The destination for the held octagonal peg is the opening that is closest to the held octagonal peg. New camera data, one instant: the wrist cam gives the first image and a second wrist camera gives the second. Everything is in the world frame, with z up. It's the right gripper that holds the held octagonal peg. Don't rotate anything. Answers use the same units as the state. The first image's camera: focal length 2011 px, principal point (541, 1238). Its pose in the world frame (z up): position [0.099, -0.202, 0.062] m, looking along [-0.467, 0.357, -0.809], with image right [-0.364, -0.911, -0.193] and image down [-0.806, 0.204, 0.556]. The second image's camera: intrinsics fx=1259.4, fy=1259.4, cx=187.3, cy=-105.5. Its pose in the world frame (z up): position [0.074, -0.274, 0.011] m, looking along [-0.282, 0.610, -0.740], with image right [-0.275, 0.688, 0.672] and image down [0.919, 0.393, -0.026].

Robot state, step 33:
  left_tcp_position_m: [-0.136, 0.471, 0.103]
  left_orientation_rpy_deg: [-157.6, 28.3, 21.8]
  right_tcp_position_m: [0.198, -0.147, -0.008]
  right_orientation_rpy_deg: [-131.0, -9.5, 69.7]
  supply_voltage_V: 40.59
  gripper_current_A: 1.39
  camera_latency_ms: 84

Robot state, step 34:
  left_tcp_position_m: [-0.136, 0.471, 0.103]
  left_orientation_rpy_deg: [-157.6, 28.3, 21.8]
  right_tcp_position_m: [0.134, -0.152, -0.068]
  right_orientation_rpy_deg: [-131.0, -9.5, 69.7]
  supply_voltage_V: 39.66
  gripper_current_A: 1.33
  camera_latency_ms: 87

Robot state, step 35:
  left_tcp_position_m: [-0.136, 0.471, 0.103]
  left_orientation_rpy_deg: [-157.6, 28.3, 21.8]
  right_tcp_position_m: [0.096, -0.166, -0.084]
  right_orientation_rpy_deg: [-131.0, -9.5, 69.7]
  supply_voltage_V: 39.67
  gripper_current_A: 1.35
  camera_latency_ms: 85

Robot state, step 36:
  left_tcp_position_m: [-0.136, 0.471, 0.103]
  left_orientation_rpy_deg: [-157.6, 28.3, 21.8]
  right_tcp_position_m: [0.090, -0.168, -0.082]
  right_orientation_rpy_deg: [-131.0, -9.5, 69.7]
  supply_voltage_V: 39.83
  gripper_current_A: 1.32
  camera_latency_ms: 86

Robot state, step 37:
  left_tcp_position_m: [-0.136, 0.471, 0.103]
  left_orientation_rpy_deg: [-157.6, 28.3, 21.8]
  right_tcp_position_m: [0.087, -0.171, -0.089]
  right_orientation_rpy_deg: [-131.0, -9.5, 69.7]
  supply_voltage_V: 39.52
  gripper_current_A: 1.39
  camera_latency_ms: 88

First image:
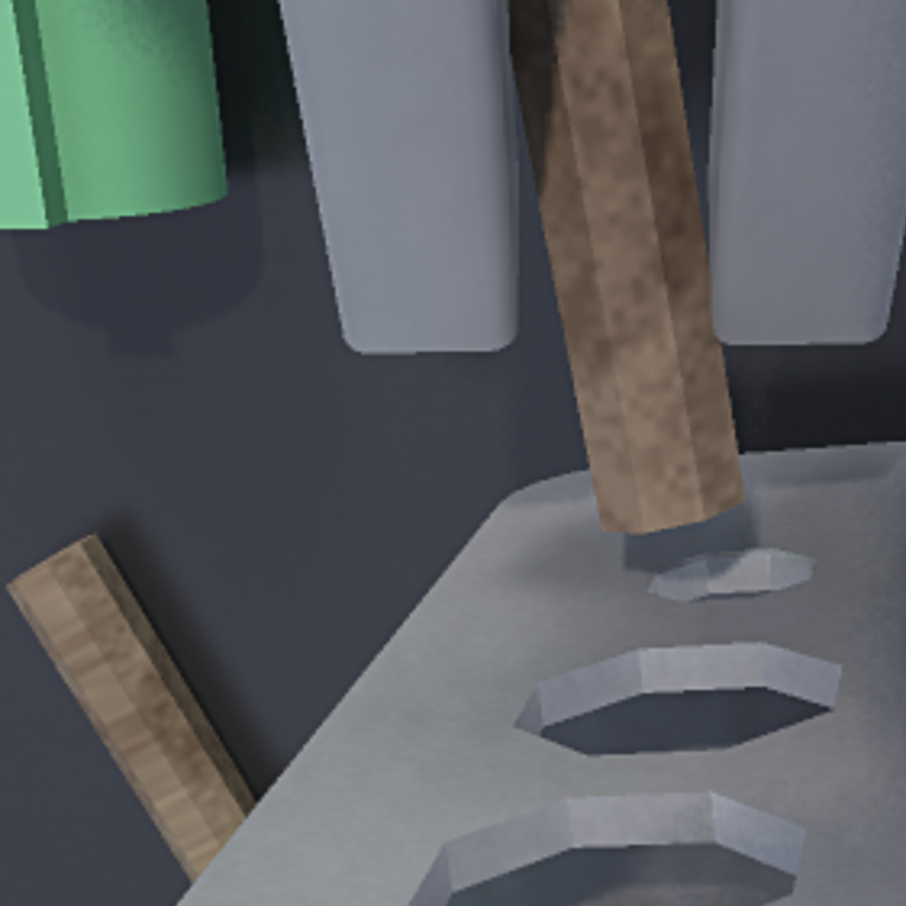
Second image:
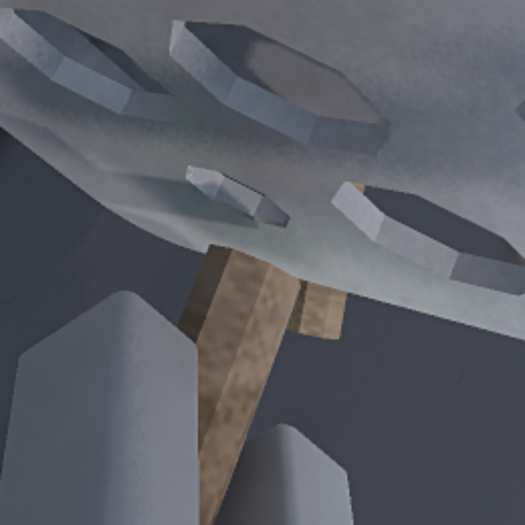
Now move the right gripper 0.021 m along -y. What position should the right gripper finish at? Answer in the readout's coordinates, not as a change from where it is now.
[0.087, -0.192, -0.089]

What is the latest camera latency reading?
88 ms
